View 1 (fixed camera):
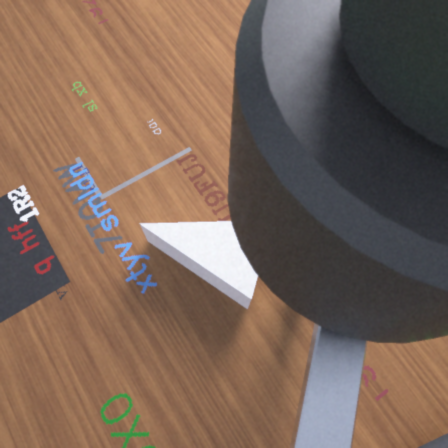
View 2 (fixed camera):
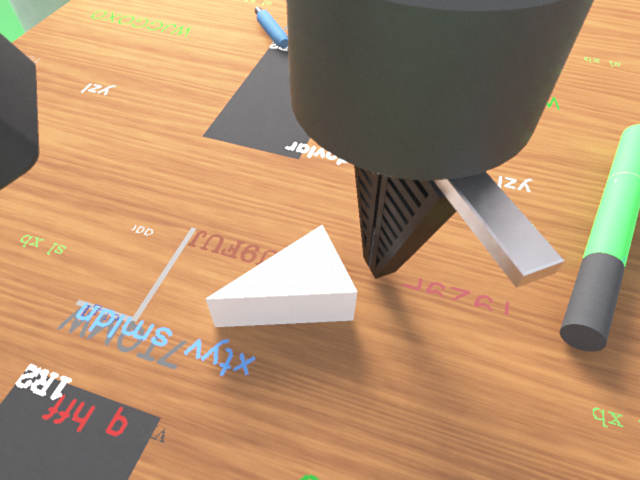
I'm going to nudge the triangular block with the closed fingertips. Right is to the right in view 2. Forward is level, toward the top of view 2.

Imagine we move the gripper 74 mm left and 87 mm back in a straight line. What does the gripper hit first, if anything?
The triangular block
